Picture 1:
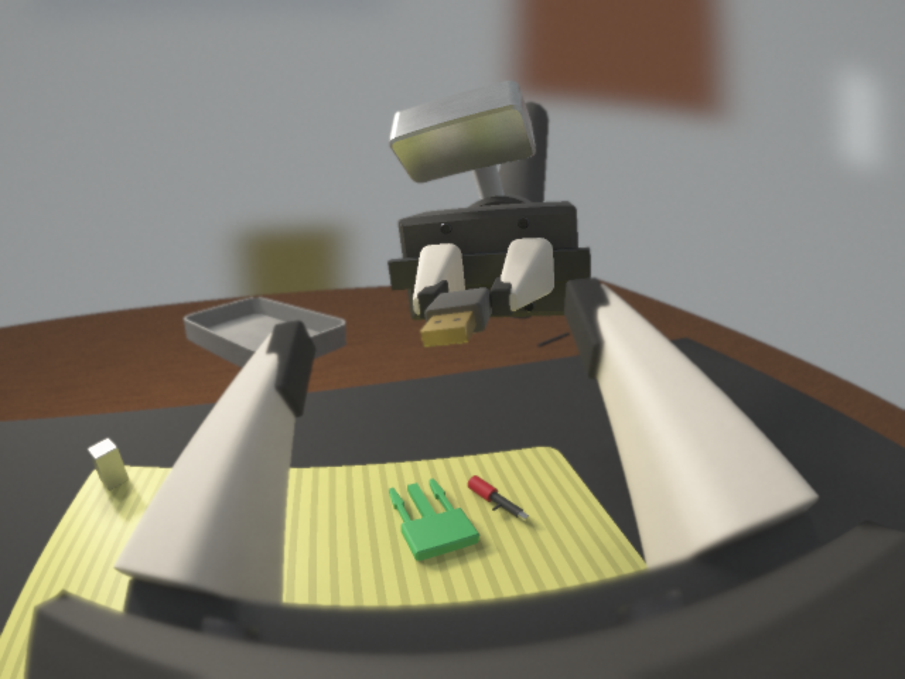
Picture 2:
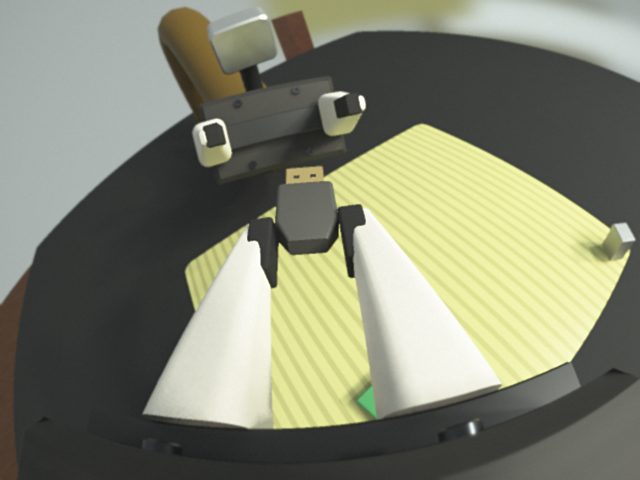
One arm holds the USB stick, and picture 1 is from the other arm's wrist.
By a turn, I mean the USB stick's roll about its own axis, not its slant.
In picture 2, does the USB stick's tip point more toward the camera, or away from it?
Away

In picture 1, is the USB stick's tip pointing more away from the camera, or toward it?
Toward

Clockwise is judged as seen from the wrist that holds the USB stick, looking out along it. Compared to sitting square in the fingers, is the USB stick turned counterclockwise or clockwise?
Clockwise

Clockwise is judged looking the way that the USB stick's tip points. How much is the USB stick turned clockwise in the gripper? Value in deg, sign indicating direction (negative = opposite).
+5
